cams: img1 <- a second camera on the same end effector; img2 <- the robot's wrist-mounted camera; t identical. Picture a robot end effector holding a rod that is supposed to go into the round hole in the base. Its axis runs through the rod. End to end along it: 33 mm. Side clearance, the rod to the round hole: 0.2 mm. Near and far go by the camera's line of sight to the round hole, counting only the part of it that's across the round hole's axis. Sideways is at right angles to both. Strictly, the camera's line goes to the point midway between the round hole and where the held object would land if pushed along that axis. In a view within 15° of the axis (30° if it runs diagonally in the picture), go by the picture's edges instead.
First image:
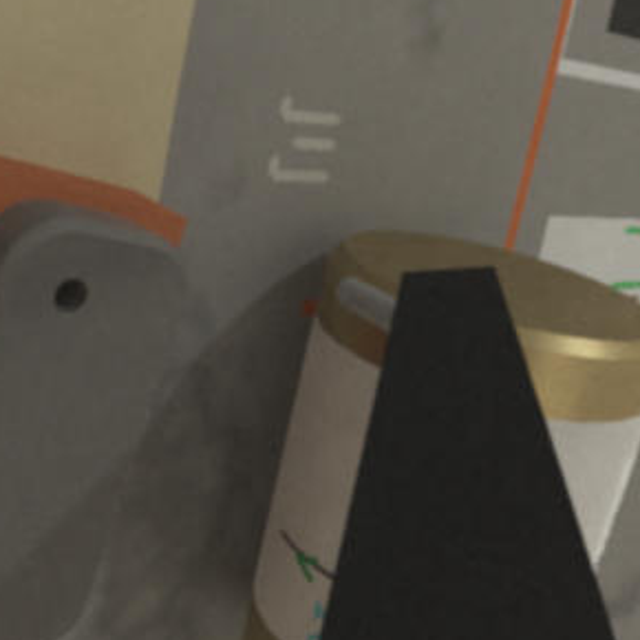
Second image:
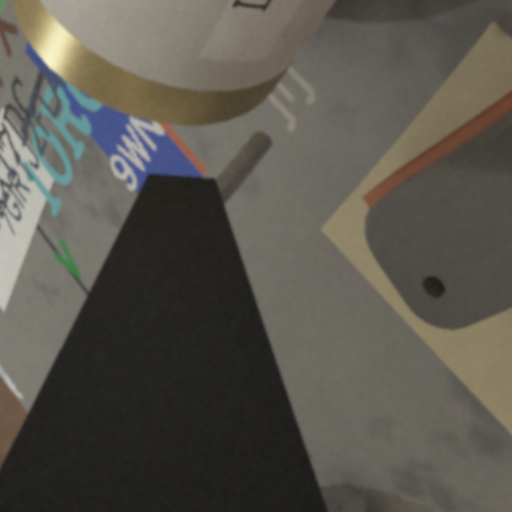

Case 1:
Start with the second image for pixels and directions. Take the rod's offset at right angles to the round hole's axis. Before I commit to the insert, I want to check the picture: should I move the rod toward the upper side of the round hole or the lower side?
Move it toward the lower side in the picture.

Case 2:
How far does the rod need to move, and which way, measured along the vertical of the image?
39.7 mm toward the bottom

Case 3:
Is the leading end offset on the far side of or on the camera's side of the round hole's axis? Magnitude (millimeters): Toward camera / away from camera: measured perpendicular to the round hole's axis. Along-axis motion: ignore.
6.4 mm to the far side

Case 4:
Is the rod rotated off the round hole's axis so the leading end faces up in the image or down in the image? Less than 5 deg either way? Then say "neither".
up

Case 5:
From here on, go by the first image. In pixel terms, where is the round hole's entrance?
(71, 296)

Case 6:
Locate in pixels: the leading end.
(349, 291)

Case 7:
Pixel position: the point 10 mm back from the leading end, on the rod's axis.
(382, 310)

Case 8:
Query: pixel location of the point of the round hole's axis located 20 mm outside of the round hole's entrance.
(155, 360)

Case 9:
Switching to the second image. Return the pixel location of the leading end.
(262, 140)

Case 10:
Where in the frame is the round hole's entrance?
(433, 287)

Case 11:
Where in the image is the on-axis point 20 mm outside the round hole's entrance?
(370, 349)

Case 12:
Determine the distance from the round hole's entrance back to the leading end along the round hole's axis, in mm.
5.2

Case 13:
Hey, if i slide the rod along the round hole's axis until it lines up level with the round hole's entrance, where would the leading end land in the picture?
(280, 129)

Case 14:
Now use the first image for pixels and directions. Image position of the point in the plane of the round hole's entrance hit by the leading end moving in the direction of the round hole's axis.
(325, 279)

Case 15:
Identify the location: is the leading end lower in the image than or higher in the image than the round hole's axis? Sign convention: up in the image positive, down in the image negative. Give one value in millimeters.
19.3

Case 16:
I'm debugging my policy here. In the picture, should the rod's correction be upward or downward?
Downward
